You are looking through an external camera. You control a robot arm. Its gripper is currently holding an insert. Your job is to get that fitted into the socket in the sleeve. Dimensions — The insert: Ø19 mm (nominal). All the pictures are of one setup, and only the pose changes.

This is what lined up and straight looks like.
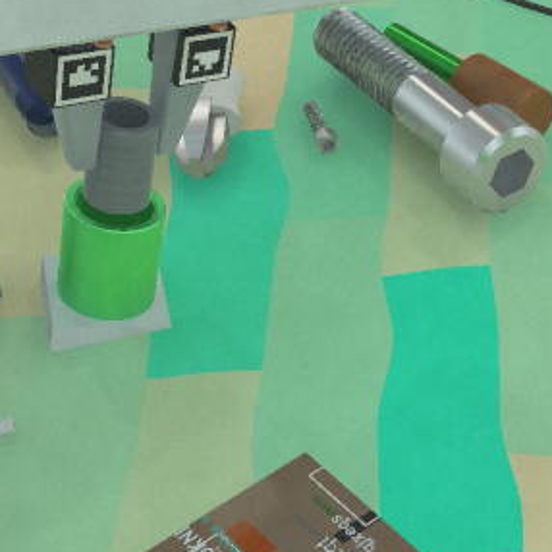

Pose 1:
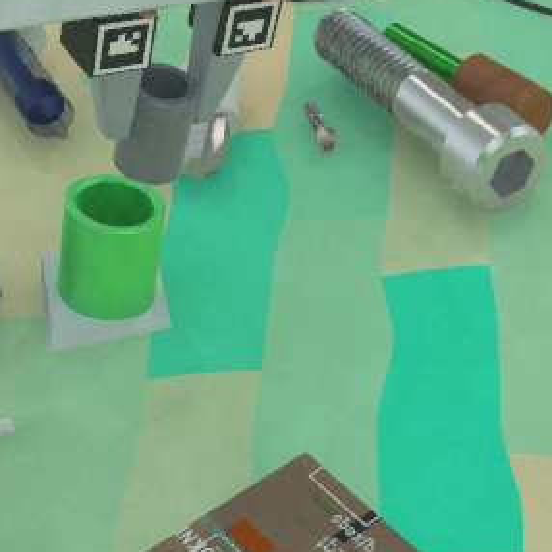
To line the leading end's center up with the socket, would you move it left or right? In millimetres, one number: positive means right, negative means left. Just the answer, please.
-7.5
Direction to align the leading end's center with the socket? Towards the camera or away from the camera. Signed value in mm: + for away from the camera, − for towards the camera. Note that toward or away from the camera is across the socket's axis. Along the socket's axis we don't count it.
11.5
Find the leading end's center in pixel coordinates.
(148, 162)

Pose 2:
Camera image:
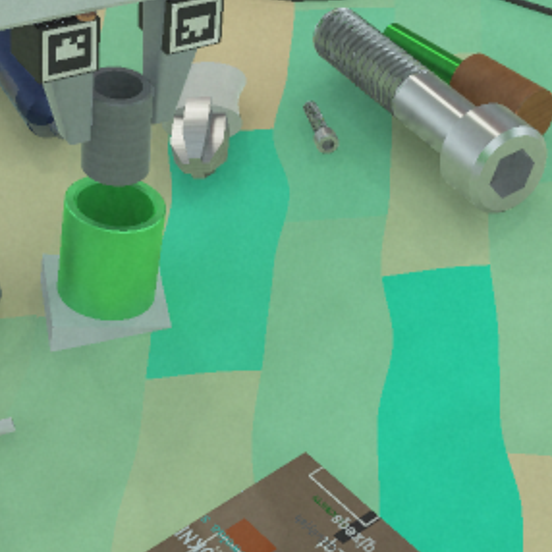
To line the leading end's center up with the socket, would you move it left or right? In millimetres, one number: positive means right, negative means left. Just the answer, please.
1.2
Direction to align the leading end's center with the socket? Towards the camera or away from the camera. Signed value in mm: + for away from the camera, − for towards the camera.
-1.8
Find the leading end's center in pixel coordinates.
(115, 165)

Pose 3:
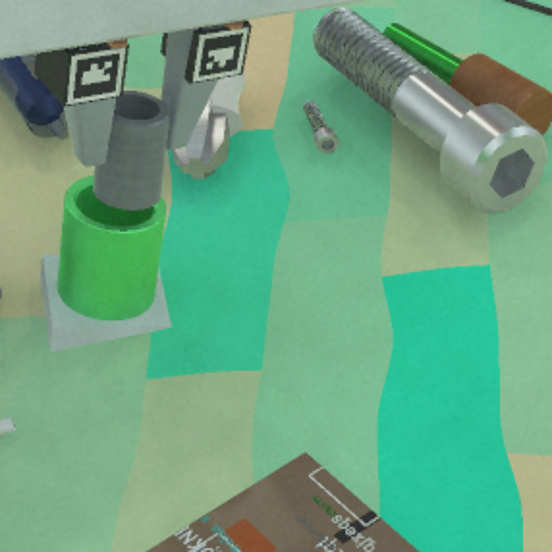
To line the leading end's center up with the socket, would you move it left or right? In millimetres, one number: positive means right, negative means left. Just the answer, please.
-2.9
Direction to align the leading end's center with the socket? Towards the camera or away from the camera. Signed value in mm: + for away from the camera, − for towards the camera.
5.3
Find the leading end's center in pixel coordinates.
(127, 191)

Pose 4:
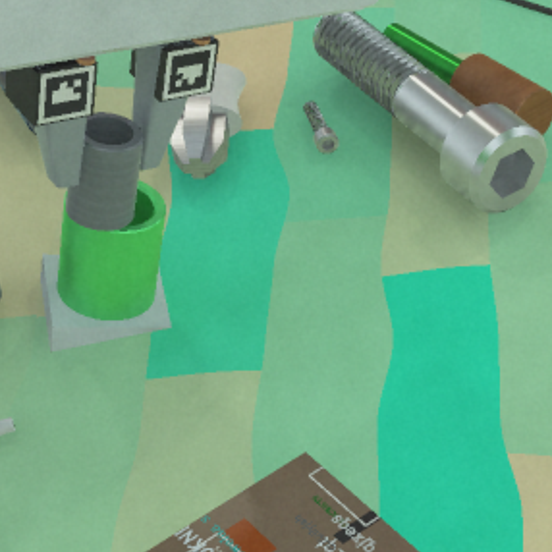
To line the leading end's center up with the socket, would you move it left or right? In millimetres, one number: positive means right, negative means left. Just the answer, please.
4.1
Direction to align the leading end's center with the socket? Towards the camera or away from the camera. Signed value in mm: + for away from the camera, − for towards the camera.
5.4
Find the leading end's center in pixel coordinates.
(99, 210)

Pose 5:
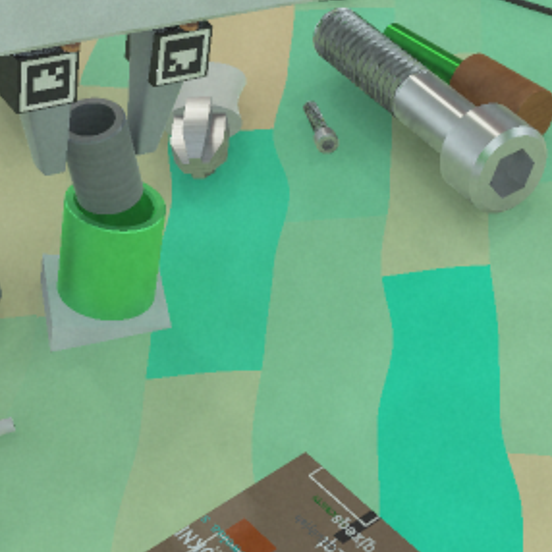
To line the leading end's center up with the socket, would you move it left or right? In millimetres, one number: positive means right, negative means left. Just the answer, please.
1.9
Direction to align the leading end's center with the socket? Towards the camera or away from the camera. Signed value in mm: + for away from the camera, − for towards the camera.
-0.7
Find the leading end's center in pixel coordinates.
(109, 191)

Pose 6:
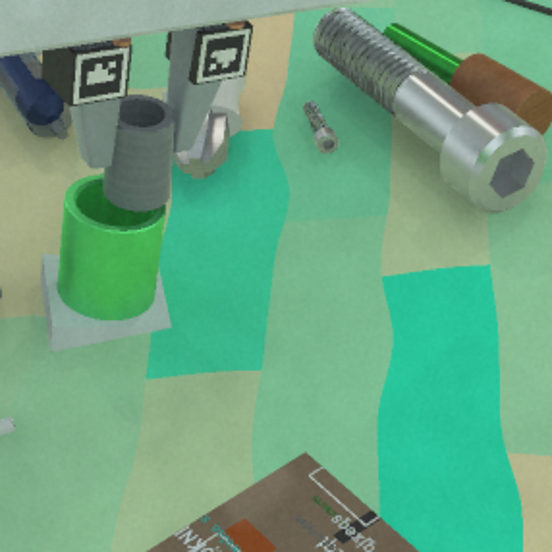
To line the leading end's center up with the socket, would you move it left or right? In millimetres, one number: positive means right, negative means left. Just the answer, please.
-5.6
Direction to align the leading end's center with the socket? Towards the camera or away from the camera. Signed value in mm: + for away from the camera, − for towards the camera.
-4.3
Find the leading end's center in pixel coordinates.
(137, 191)

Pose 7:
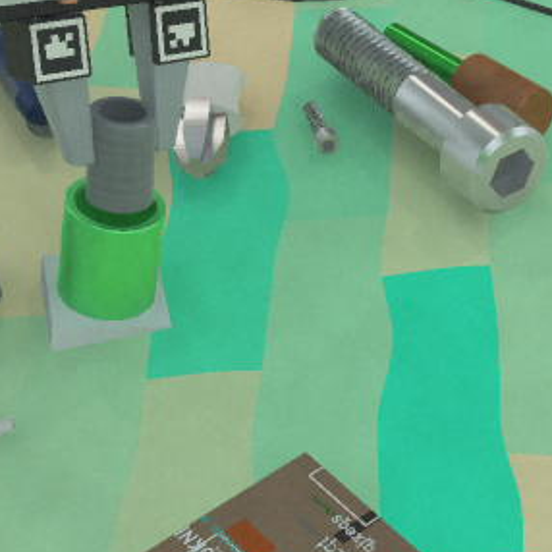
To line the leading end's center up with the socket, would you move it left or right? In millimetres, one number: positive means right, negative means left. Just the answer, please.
-0.9
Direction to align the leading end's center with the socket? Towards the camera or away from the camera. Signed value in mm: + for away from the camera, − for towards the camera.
-0.8
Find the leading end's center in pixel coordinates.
(119, 196)
